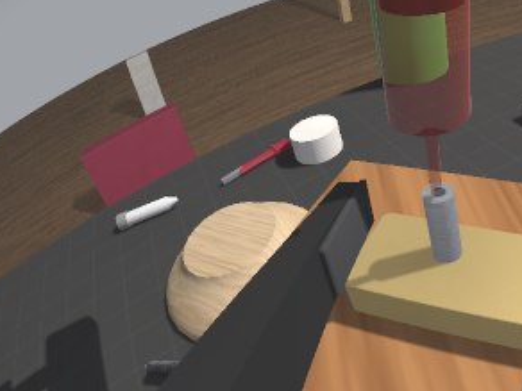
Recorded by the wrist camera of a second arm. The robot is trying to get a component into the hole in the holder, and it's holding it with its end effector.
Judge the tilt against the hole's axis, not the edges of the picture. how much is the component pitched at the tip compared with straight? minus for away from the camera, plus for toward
-4°

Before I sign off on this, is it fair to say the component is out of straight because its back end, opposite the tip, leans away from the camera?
No

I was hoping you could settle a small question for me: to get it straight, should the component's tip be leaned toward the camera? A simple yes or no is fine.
Yes

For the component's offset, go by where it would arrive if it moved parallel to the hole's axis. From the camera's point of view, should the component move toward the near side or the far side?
Toward the far side.

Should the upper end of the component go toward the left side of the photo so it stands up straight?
Yes

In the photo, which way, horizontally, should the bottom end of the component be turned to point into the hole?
Right
